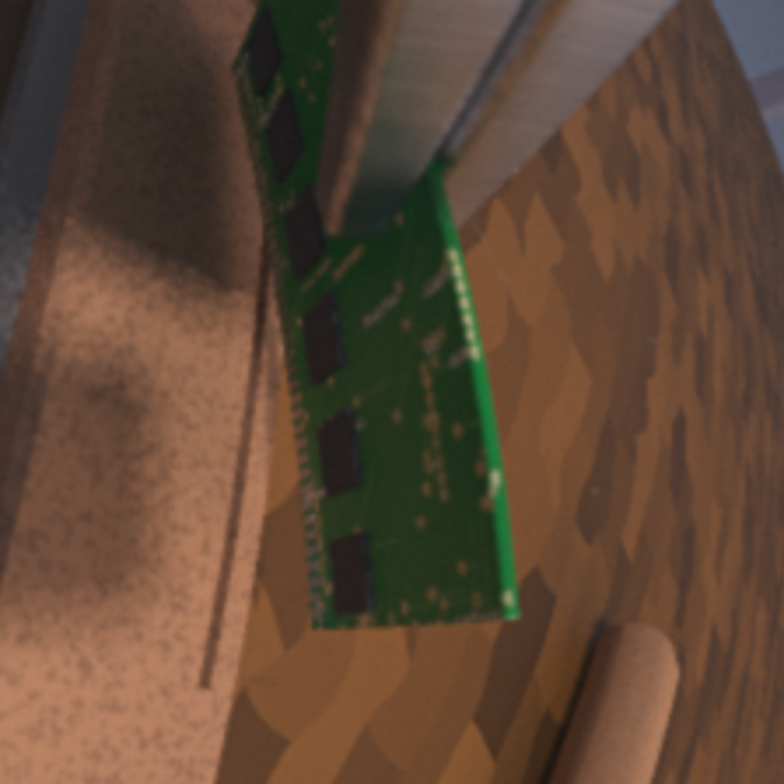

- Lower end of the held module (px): (283, 319)
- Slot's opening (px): (253, 376)
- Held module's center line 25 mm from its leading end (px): (354, 243)
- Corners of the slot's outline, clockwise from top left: (269, 138), (278, 145), (211, 679), (199, 676)
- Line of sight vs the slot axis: 50 degrees
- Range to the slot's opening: 12.2 cm
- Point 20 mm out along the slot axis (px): (370, 343)
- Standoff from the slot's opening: 4.1 mm
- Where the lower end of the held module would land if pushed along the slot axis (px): (262, 326)
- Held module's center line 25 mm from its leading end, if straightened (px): (433, 268)
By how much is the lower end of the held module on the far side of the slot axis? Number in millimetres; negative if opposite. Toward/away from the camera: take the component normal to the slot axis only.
4.9
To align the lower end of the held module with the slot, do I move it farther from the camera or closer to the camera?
Closer
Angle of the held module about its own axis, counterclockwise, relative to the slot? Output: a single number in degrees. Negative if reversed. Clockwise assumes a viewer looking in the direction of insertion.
17
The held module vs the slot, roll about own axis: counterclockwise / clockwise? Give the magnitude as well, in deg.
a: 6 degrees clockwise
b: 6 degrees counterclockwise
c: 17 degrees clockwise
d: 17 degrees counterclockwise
d
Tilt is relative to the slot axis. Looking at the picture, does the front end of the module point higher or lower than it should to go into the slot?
lower
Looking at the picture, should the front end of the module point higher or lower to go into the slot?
higher
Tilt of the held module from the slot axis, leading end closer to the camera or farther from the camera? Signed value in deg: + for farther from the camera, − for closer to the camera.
27
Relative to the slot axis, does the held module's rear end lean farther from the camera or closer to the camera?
Closer
